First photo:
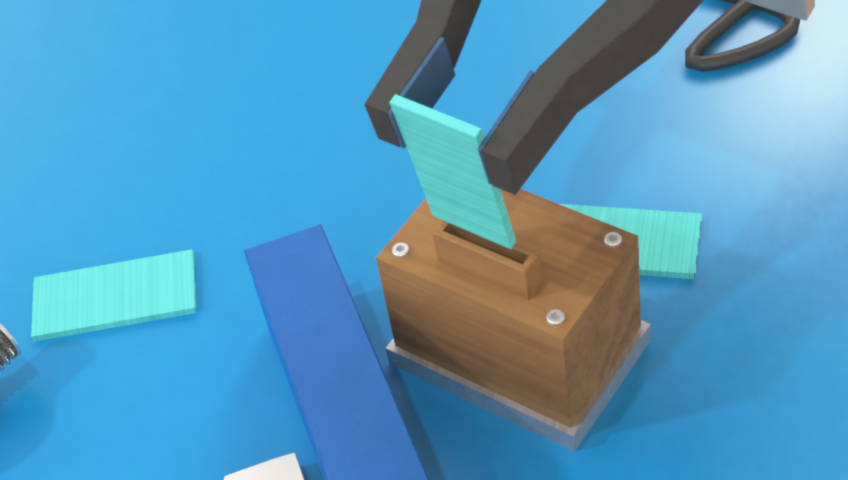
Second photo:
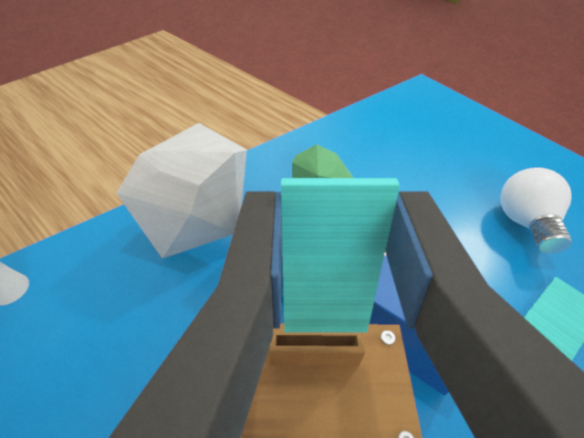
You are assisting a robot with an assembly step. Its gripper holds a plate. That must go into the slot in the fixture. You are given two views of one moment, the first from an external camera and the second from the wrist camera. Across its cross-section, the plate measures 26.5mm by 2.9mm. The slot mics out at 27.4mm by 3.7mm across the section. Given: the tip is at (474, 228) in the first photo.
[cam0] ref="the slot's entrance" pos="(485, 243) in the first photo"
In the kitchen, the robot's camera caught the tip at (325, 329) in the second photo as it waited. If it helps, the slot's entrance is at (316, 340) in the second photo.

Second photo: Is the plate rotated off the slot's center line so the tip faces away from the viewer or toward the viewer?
Toward
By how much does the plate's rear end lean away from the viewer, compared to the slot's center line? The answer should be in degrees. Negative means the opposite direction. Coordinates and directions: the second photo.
10
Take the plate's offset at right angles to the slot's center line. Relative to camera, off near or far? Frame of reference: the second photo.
Far
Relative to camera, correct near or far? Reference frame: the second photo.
Near
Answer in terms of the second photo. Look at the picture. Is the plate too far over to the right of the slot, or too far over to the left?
right
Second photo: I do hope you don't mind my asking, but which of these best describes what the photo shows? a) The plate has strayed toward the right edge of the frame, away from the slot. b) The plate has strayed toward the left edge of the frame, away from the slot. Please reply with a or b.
a
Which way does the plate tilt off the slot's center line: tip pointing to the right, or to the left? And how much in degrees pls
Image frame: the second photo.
Right, 4°
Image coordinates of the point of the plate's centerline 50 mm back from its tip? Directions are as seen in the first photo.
(439, 129)
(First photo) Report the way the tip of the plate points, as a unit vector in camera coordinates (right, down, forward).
[0.21, 0.51, 0.84]
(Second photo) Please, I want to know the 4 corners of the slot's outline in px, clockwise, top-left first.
(276, 334), (357, 335), (358, 346), (275, 345)
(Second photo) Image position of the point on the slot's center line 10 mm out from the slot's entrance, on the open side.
(319, 327)
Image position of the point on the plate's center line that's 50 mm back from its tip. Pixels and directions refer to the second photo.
(337, 204)
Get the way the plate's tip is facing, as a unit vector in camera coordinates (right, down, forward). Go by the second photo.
[0.00, 0.78, 0.62]
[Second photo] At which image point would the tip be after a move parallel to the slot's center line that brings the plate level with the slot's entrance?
(323, 336)
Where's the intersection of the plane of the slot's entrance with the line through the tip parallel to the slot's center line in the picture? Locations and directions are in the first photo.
(476, 243)
